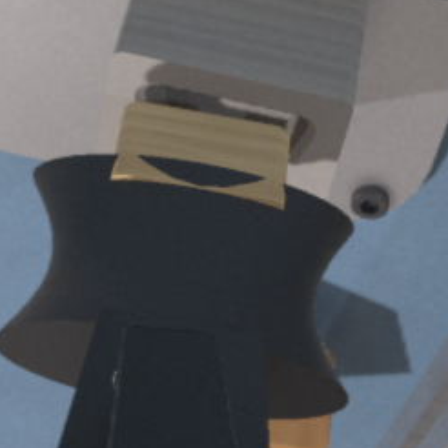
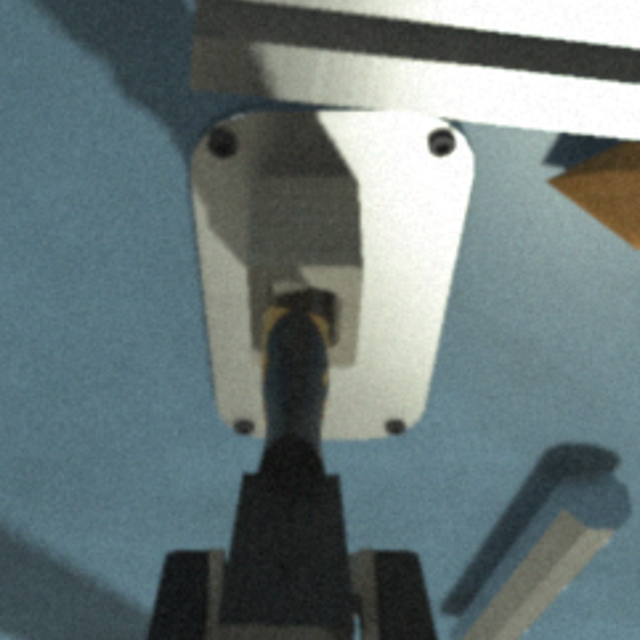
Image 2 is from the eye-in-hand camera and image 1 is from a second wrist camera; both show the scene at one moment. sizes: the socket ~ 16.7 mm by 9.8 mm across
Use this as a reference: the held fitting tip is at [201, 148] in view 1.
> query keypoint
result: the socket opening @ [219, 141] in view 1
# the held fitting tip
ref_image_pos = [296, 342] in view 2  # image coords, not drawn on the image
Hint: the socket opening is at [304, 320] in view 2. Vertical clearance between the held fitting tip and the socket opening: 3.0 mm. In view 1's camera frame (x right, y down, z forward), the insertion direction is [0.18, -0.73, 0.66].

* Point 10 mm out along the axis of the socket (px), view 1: [203, 209]
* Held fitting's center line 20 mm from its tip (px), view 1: [181, 291]
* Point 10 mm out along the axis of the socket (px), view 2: [305, 372]
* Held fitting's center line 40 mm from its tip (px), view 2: [289, 565]
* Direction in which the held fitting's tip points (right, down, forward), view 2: [0.03, -0.83, 0.56]
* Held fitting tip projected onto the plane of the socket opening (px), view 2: [296, 327]
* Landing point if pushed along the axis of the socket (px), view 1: [205, 128]
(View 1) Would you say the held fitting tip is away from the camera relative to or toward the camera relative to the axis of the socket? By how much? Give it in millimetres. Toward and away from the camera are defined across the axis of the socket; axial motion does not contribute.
Toward, 1 mm
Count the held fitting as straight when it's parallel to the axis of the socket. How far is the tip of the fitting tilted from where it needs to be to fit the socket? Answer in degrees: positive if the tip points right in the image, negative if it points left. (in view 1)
-4°
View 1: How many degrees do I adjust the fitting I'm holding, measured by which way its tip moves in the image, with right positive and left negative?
4°
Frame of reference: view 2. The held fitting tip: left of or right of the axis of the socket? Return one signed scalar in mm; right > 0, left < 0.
-1
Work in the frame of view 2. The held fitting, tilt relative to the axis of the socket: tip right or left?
Right
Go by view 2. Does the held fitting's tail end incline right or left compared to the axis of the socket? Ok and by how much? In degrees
Left, 2°
